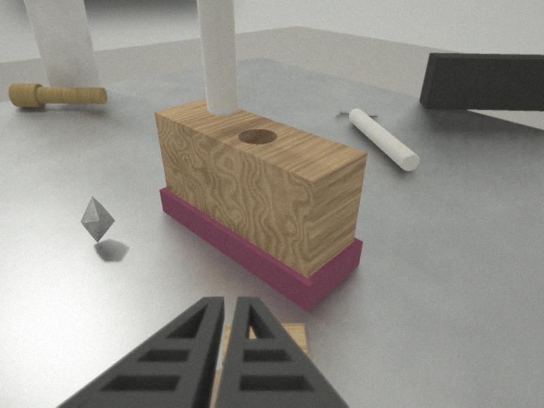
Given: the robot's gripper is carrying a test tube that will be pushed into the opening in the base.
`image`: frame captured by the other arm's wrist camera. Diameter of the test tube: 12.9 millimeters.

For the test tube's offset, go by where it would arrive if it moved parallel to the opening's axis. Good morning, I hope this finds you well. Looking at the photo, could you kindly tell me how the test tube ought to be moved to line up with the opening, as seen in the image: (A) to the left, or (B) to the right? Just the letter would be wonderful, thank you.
B
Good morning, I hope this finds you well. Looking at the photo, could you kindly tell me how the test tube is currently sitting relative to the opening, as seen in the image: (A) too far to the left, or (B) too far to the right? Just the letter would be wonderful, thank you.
A
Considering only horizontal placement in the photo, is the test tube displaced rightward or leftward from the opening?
It's displaced leftward.
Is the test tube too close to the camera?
No.
